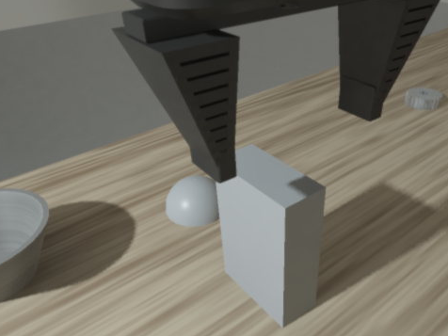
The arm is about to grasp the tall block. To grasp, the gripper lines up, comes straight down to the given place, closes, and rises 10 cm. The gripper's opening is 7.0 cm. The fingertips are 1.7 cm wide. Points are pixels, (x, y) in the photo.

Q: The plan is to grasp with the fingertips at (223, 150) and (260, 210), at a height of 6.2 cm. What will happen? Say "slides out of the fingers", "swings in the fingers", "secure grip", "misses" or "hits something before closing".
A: hits something before closing
